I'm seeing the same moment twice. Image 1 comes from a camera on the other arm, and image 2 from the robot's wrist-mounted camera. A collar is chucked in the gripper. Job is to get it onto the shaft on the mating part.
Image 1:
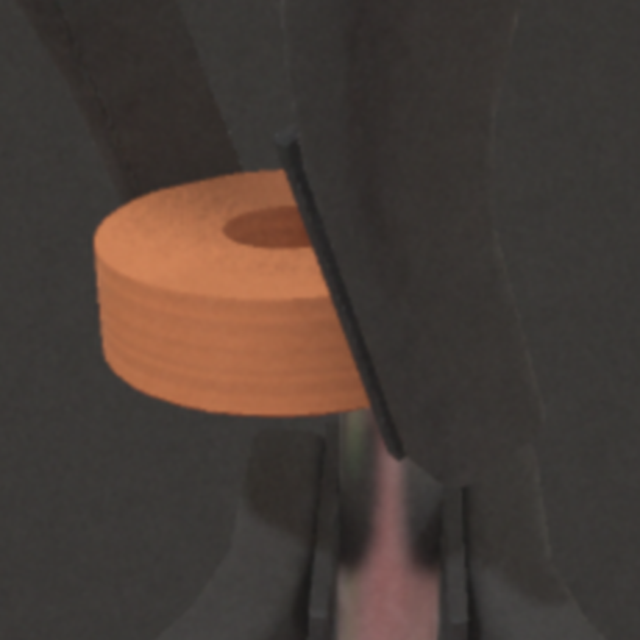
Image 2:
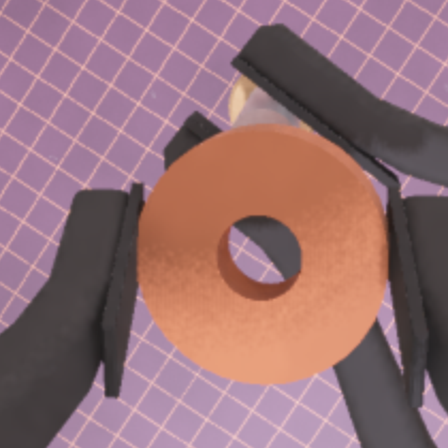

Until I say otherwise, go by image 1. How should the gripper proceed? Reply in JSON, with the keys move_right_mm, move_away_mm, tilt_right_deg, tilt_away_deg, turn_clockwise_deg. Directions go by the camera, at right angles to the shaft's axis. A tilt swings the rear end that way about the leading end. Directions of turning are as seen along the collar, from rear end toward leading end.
{"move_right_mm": 7.8, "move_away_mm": 7.0, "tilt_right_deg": 2, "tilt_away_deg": -5, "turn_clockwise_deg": 0}
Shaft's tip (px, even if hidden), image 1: [394, 376]
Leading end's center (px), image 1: [292, 334]
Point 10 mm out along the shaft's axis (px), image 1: [397, 262]
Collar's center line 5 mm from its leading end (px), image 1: [289, 271]
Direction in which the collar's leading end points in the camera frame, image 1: [0.04, 0.94, 0.33]
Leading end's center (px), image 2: [268, 242]
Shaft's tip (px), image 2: [262, 144]
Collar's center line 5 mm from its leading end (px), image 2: [263, 251]
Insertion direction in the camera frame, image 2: [0.10, -0.05, 0.99]
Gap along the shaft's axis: 7.3 mm
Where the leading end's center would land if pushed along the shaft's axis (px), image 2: [271, 229]
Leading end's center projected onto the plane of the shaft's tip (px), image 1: [292, 420]
